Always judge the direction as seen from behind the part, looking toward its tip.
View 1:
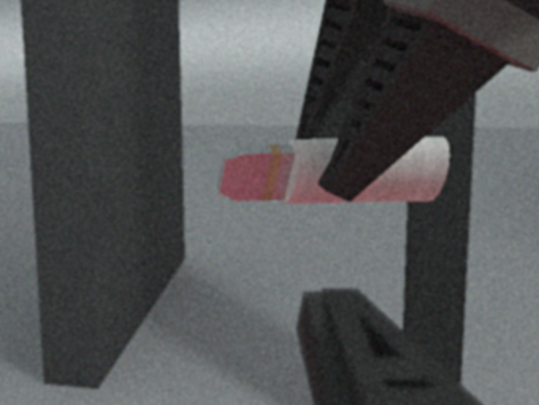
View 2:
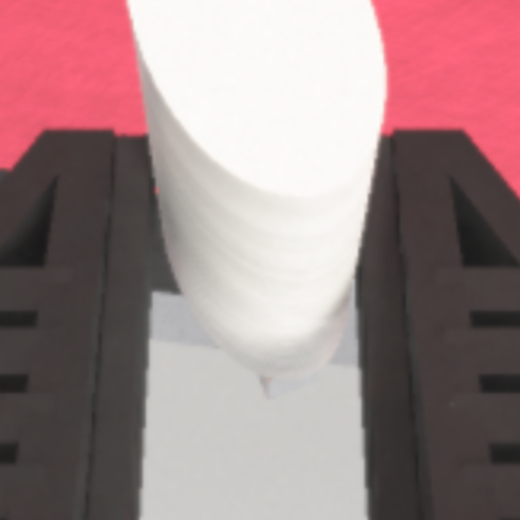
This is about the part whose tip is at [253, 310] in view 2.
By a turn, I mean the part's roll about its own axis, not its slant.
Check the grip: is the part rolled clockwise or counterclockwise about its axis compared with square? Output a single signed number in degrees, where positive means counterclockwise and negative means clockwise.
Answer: +22
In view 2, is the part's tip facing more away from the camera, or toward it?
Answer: away
